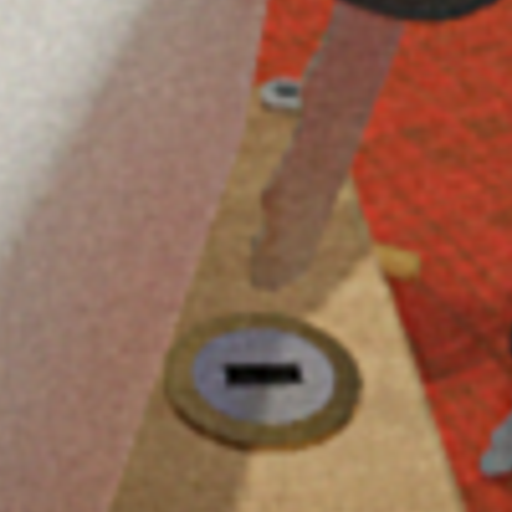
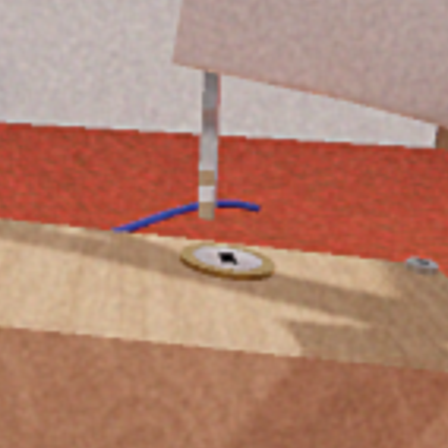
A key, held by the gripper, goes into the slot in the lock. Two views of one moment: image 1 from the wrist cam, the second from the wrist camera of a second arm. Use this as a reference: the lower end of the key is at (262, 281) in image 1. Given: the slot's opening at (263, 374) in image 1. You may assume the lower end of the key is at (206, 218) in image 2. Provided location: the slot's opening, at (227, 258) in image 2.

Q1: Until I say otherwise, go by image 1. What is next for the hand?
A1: Swing the key's back end 13.0 degrees to the left and 6.3 degrees nearer to the camera, pivoting on its tip. Turn it 12.9 degrees anticlockwise, as seen from its back end. Shift the key 1 mm to the right and 5 mm nearer to the camera. Then push it straight in.
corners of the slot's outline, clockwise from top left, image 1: (222, 364), (299, 362), (304, 385), (226, 387)
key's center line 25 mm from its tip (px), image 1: (354, 41)
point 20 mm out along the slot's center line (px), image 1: (280, 198)
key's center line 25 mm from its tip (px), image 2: (211, 83)
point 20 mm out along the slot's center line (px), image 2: (242, 152)
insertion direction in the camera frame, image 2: [-0.12, 0.98, 0.15]
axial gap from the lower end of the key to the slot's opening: 7 mm
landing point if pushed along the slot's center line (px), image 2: (201, 255)
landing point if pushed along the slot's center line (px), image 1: (257, 338)
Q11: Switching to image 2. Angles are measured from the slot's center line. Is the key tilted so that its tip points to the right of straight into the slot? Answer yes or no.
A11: yes
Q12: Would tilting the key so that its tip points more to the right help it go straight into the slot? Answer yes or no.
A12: no
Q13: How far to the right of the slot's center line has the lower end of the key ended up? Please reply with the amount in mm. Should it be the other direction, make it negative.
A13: -5
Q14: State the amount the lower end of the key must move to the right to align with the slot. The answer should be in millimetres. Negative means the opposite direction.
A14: 5
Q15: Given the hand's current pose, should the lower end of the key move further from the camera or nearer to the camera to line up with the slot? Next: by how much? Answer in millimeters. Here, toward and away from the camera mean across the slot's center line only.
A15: further, 1 mm
